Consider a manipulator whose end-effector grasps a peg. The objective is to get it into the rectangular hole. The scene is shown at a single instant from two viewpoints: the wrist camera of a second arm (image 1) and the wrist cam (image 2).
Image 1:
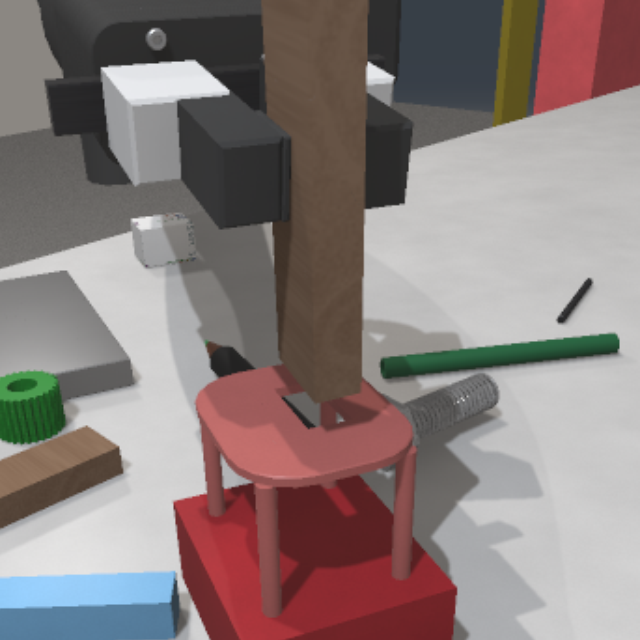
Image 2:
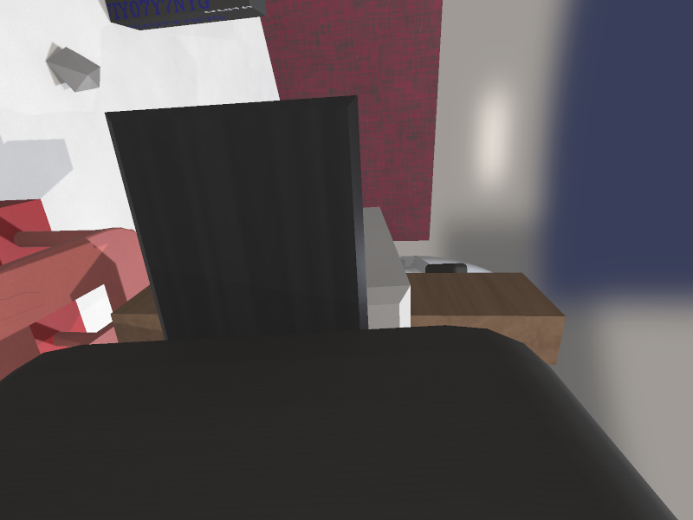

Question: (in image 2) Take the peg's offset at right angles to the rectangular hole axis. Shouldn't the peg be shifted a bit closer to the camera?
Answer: Yes

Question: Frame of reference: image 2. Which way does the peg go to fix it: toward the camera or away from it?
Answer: Toward the camera, 7 mm.

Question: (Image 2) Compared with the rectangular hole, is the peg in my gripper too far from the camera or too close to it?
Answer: It's too far from the camera.

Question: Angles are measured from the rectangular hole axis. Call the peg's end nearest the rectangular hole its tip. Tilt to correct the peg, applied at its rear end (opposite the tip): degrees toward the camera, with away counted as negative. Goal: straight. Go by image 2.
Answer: 5°

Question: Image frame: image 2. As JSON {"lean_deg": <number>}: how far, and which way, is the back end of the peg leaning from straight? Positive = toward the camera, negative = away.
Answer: {"lean_deg": -5}

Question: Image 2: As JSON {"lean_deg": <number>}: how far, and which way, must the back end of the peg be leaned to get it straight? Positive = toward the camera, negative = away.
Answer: {"lean_deg": 5}

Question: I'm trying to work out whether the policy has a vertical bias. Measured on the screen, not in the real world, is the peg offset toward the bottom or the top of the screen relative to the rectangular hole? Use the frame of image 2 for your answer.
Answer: Top
